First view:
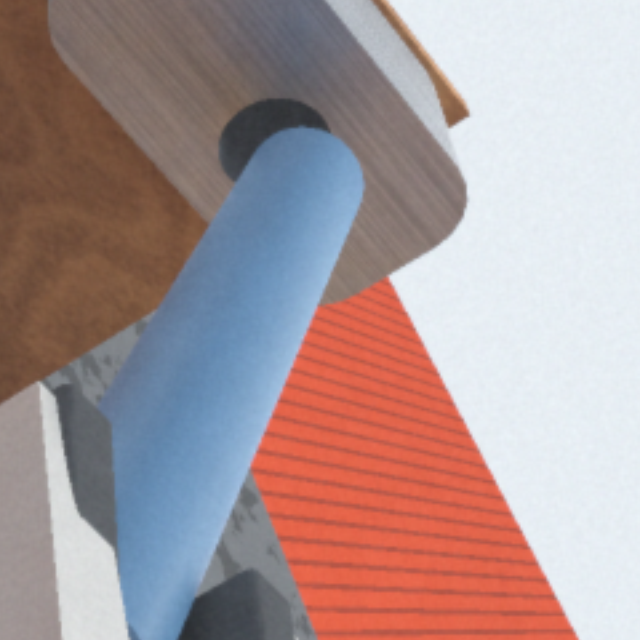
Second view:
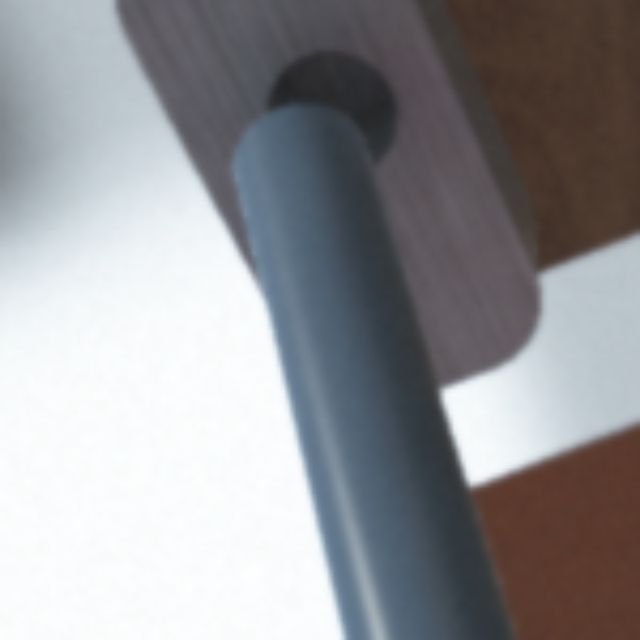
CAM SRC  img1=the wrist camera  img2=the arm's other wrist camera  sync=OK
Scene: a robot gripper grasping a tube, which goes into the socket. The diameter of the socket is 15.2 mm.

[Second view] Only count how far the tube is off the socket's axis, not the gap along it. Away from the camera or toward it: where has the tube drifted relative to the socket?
Away from it
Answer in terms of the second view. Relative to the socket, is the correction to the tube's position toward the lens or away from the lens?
Toward the lens
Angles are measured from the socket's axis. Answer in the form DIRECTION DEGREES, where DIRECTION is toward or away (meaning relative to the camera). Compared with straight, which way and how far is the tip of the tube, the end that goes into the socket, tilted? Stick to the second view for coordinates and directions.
toward 14
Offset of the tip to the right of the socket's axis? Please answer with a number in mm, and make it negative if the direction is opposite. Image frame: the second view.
-2.6
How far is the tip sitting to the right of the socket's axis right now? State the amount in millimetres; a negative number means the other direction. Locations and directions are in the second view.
-2.6
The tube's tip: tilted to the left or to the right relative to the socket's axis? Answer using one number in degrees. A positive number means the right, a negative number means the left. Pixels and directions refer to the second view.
-15
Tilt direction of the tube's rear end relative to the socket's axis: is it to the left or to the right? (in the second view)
Right
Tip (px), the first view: [304, 183]
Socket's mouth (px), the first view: [275, 147]
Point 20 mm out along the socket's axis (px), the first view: [290, 231]
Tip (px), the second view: [300, 161]
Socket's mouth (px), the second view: [332, 116]
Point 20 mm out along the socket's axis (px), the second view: [322, 178]
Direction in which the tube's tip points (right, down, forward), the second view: [-0.22, -0.75, 0.63]
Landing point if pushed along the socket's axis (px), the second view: [307, 126]
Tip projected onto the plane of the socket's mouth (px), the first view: [295, 136]
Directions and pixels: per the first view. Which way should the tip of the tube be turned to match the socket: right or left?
Left
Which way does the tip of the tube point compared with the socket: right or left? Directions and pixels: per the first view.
Right
